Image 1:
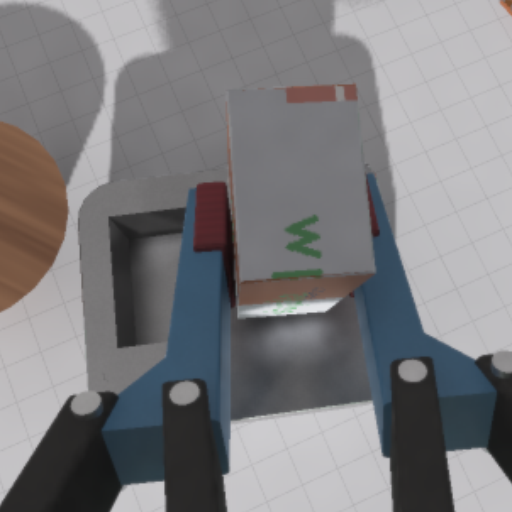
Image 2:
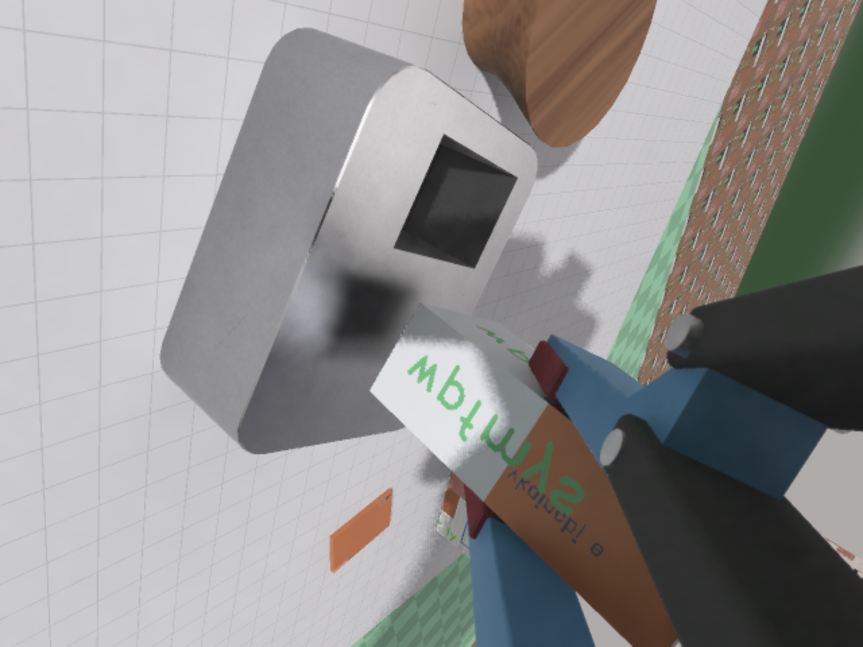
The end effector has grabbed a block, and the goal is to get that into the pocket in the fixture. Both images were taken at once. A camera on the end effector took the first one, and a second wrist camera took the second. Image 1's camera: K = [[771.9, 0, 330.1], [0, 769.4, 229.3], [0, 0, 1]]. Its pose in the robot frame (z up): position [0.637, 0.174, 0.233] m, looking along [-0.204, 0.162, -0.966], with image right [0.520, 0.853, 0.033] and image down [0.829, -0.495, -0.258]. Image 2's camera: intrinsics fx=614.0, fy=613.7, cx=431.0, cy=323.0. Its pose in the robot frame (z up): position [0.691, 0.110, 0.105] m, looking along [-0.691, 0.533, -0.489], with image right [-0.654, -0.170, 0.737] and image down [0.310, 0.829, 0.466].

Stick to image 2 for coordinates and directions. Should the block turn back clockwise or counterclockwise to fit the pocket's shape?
counterclockwise

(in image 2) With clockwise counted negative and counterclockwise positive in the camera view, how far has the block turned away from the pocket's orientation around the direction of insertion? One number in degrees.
-2°

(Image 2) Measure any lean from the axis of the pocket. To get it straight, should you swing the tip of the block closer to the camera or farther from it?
closer

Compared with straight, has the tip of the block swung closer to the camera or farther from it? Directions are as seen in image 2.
farther

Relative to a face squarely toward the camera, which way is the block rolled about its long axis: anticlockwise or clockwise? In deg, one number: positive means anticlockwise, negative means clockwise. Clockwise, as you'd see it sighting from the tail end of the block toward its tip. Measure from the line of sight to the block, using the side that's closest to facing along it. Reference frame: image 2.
17

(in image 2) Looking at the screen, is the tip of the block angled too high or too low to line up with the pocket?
Too high

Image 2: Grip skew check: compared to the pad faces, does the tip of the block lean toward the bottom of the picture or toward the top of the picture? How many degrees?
5 degrees up
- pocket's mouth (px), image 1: (160, 275)
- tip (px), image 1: (276, 251)
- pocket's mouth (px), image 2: (461, 209)
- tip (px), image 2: (437, 352)
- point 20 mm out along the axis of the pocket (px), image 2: (532, 245)
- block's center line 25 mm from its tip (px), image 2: (516, 419)
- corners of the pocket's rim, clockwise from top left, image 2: (443, 133), (518, 177), (474, 268), (393, 248)
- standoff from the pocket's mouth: 11 mm
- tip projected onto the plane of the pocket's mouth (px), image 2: (405, 331)
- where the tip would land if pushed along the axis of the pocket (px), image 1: (278, 260)

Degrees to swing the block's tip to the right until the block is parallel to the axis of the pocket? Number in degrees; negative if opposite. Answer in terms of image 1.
5

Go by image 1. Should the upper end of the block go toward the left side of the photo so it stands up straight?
Yes

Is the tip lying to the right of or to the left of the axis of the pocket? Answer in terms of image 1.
right

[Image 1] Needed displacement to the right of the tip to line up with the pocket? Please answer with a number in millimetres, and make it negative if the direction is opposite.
-31
